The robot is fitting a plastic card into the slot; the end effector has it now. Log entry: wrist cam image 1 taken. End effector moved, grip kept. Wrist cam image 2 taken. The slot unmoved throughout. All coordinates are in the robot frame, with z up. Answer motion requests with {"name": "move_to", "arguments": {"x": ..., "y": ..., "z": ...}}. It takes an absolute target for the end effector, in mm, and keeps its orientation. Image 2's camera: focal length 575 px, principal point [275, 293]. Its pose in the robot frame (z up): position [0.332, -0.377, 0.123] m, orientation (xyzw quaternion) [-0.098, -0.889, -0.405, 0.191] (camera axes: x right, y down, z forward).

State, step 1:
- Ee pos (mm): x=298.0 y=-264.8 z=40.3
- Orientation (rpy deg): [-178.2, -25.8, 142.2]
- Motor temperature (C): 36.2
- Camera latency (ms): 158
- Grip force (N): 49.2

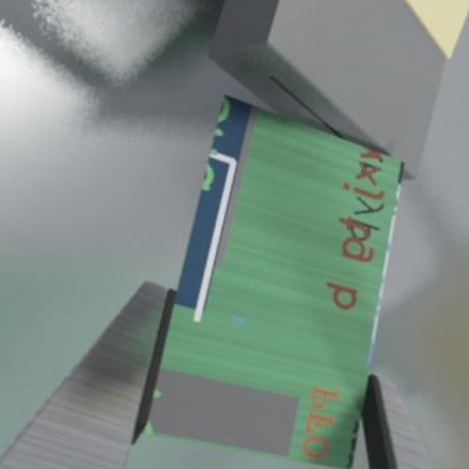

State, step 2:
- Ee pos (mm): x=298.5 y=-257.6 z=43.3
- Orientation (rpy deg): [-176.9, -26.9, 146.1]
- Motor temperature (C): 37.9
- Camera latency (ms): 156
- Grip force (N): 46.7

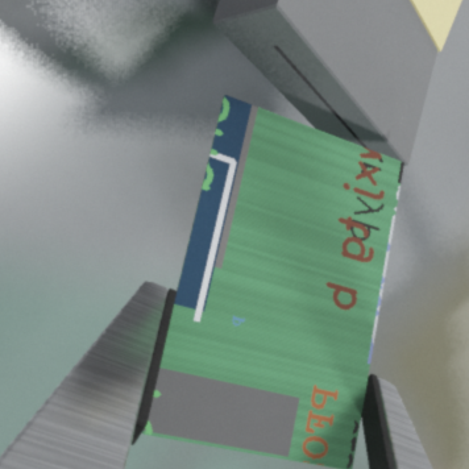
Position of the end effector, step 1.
x=298.0 y=-264.8 z=40.3
